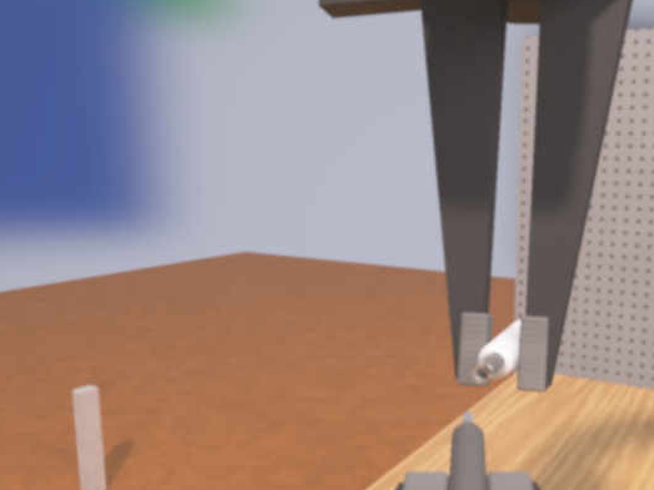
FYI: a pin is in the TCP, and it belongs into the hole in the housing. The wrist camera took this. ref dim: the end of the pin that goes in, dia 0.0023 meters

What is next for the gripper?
Swing the pin's back end 18° left, pivoting on its tip. Shift the pin 6 mm up in the image. Then guide it straight in.
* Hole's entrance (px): (481, 374)
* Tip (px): (468, 411)
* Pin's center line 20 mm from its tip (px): (467, 446)
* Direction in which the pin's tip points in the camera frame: [-0.01, -0.13, 0.99]
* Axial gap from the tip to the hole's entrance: 10 mm
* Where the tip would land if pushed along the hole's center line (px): (481, 397)
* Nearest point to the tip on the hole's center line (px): (468, 386)
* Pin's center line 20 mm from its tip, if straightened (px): (436, 444)
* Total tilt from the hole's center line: 18°
